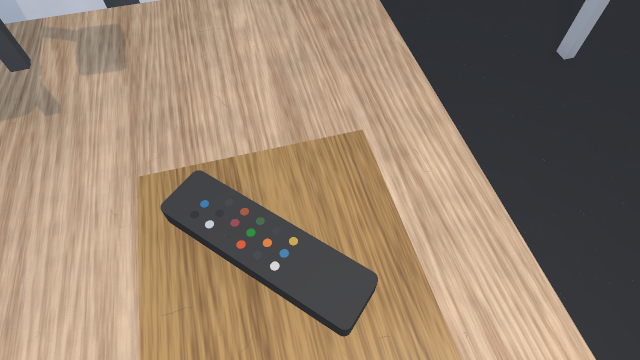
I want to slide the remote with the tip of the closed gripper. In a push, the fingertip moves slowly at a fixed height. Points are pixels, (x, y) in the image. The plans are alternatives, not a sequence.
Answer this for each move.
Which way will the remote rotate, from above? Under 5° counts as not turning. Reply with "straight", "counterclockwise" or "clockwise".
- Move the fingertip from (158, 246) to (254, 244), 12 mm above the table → clockwise
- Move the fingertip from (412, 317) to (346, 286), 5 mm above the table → straight
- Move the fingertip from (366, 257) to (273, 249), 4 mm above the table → clockwise
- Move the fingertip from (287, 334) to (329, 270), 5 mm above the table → counterclockwise
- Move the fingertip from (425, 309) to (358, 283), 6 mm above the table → straight
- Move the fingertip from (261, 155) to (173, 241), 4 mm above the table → counterclockwise
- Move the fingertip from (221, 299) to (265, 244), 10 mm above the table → straight
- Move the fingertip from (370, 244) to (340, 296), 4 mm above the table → clockwise
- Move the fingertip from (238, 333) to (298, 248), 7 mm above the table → counterclockwise
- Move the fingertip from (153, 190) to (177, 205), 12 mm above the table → straight
